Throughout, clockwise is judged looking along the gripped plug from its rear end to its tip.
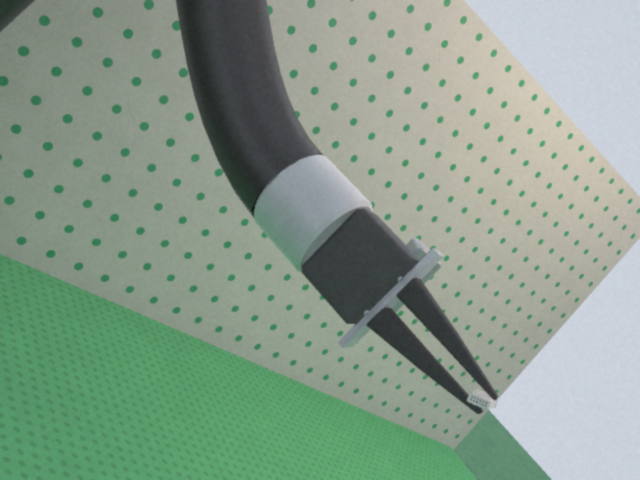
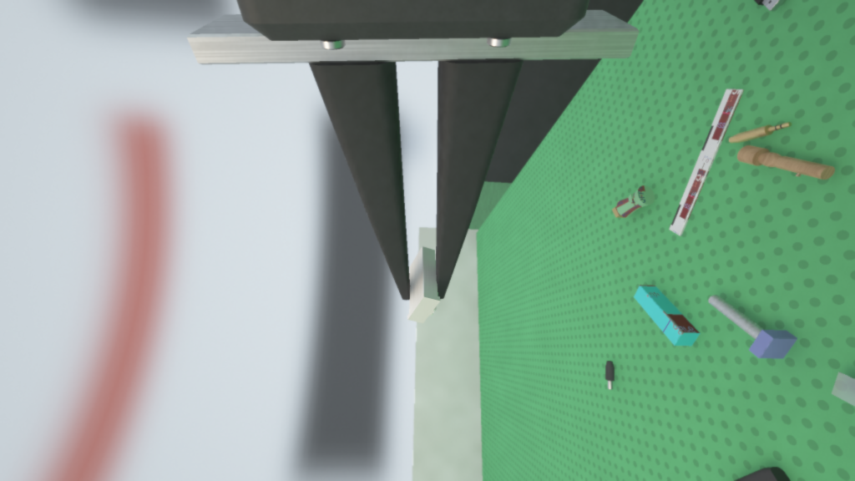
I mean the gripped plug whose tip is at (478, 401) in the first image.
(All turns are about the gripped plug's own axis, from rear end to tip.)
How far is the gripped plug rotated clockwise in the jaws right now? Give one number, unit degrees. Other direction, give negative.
25

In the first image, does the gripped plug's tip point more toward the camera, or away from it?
toward

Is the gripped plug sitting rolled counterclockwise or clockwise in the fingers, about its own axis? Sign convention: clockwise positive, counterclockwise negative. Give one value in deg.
25
